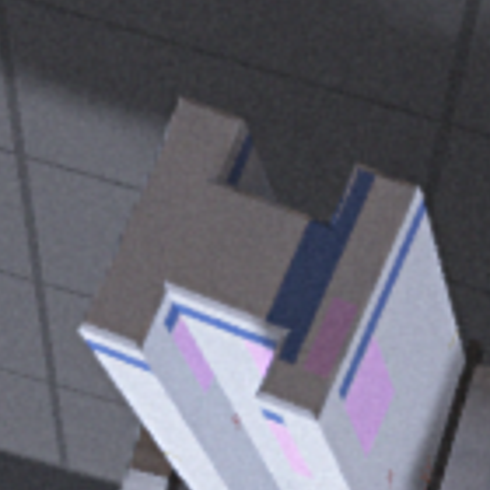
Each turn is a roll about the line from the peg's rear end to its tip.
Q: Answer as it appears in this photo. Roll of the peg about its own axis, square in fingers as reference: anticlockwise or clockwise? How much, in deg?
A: clockwise, 8°
